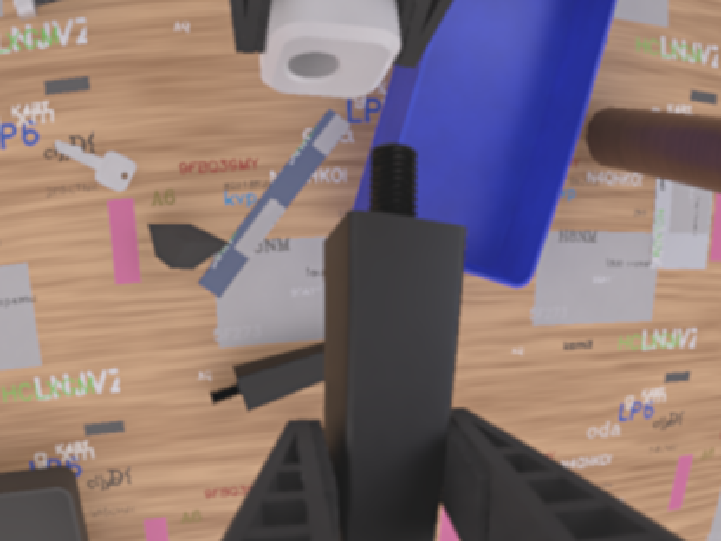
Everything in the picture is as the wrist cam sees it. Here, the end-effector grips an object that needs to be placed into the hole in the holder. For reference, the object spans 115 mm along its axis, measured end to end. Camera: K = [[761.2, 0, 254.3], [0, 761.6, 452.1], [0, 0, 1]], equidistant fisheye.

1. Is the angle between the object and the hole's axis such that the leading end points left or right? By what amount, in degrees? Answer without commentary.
right, 5.3 degrees
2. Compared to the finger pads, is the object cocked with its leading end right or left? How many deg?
right, 7.9 degrees
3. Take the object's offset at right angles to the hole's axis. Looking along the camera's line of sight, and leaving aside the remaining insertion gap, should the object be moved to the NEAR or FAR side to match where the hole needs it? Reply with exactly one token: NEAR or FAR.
FAR
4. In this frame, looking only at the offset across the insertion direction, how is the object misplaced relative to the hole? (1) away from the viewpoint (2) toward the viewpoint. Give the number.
2
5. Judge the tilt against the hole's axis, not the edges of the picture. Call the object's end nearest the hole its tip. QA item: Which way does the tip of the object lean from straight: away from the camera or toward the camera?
The tip leans 2.1° toward the camera.
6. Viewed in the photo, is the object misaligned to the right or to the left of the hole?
Right
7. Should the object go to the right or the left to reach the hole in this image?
The left
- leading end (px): (394, 151)
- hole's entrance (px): (313, 68)
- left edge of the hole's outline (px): (287, 70)
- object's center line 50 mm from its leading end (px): (386, 392)
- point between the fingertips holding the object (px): (378, 454)
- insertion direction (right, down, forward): [-0.02, -1.00, 0.07]
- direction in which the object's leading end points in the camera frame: [0.06, -1.00, 0.02]
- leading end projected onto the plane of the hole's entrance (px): (385, 61)
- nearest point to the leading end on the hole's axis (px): (318, 157)
